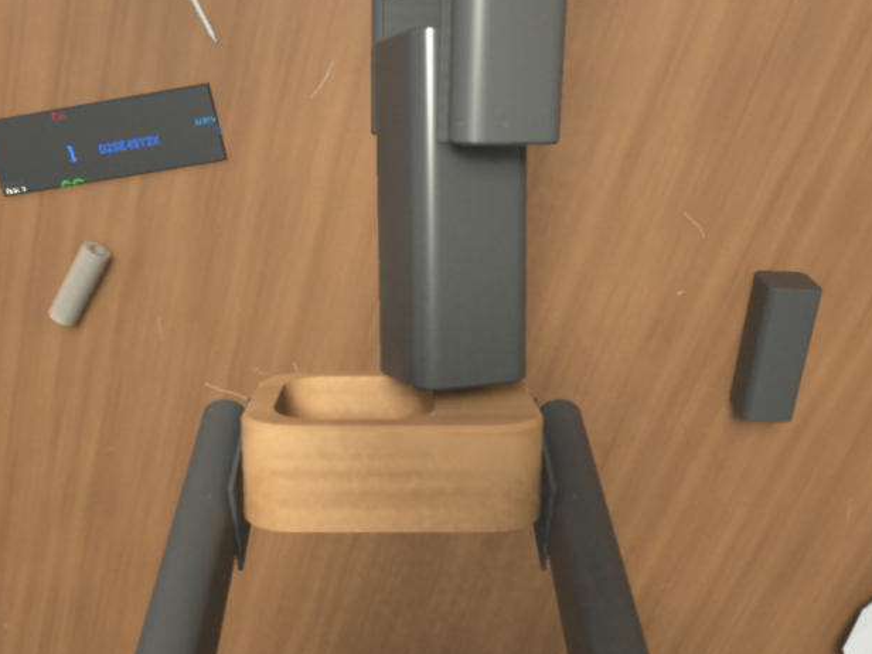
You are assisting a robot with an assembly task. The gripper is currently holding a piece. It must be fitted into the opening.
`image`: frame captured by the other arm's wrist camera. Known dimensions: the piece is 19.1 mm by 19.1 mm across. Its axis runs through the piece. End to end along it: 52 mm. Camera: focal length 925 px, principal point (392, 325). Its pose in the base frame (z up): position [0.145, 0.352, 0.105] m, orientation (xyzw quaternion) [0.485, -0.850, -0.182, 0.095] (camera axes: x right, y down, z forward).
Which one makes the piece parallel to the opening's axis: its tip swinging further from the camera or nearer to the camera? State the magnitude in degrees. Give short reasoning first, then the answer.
If it were straight, the piece would be seen about 76° from end-on
It's seen about 78° from end-on
Its back end leans 78 - 76 = 2° further from the camera, so its tip points nearer to the camera
Answer: further, 2°

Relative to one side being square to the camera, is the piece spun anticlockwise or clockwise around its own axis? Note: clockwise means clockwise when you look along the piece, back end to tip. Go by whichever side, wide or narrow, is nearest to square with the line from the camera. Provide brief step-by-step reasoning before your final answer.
Across its tip, its midline runs from (399, 381) to (501, 370)
Square to the camera, that would run from (394, 376) to (508, 375)
So it's rolled about 26° anticlockwise
Answer: anticlockwise

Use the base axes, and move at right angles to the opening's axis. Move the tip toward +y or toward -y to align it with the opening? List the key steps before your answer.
Move to the right ≈ -15.2 mm, along [-0.51, -0.86, 0.00]
Move further from the camera ≈ -0.8 mm, along [-0.18, 0.11, -0.98]
y: -15.2 × -0.86 + -0.8 × 0.11 = 13.0 mm
Answer: +y

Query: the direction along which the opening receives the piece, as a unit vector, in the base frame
[-0.84, 0.50, 0.22]

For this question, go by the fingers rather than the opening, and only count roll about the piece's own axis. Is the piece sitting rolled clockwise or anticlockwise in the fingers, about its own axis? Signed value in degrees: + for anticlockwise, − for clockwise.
0

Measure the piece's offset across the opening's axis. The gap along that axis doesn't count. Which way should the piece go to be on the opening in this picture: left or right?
left

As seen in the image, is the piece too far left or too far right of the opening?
Too far right

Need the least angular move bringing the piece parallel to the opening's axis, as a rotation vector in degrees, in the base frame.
[-2, -2, -1]

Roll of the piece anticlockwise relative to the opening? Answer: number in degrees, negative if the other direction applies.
23

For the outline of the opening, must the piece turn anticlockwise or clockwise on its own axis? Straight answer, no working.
clockwise

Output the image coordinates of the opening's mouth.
(355, 396)

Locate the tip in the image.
(451, 375)

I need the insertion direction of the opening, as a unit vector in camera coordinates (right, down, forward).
[0.00, 0.98, 0.19]

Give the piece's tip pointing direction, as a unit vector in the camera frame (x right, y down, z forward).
[0.01, 0.99, 0.15]

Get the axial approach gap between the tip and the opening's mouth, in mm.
3.2 mm

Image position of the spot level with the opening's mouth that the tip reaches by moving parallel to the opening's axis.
(451, 395)
